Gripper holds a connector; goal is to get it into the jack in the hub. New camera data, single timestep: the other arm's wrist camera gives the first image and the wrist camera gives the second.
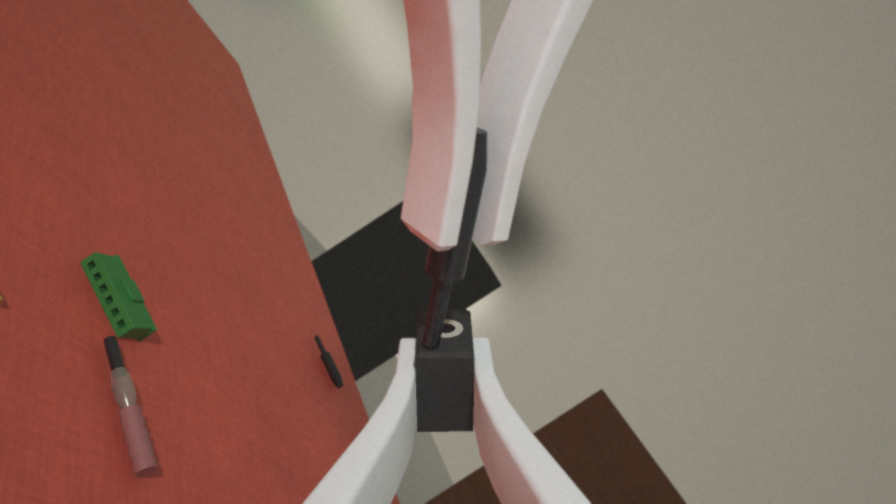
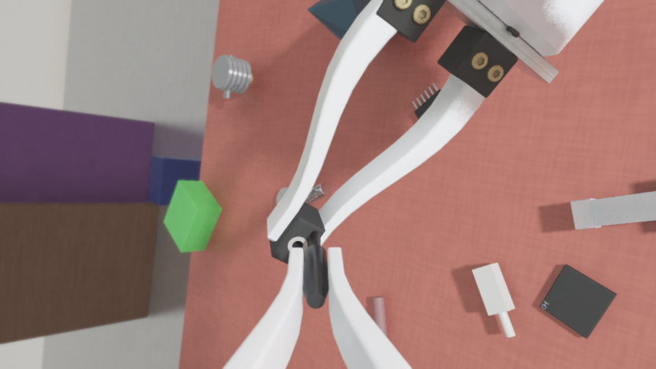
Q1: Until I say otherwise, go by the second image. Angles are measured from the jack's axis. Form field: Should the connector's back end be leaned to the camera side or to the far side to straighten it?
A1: The back end should be leaned 7.7° to the far side.
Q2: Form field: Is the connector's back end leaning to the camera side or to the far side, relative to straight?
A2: The back end leans 7.7° to the camera side.
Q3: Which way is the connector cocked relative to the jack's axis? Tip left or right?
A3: Right
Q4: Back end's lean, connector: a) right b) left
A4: b
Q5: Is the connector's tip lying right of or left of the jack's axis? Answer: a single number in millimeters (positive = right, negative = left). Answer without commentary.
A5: 8
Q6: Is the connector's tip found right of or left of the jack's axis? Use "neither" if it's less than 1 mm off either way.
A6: Right
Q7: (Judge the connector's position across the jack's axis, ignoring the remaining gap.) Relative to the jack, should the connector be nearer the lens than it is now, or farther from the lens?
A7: Farther
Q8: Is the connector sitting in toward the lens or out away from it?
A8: in
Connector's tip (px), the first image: (430, 344)
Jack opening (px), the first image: (445, 328)
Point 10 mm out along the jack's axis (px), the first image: (445, 290)
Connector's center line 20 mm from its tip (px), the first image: (446, 263)
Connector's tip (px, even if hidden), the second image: (315, 234)
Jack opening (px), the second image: (297, 245)
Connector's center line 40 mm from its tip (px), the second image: (315, 286)
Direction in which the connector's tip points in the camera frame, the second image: [-0.03, -0.29, 0.96]
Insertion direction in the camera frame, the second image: [-0.18, -0.38, 0.91]
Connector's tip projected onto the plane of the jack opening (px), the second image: (315, 234)
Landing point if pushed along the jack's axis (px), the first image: (430, 346)
